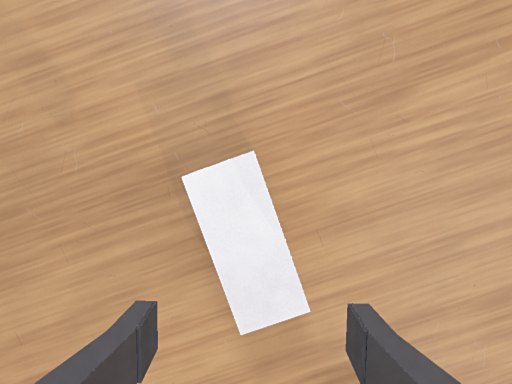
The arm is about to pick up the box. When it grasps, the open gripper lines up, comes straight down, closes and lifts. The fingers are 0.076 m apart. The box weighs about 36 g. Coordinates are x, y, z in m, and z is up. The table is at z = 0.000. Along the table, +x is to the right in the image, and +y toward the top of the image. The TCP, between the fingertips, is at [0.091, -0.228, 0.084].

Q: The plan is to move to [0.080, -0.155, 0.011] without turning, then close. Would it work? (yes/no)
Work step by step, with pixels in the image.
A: Open fingertips: [167, 143] and [302, 145]
Their height above the table: 0.011 m
Way in: clear.
The fingers overlap it by 0.035 m from their tips.
They meet a corner or a slope.
That's too steep for friction to hold.
Answer: no
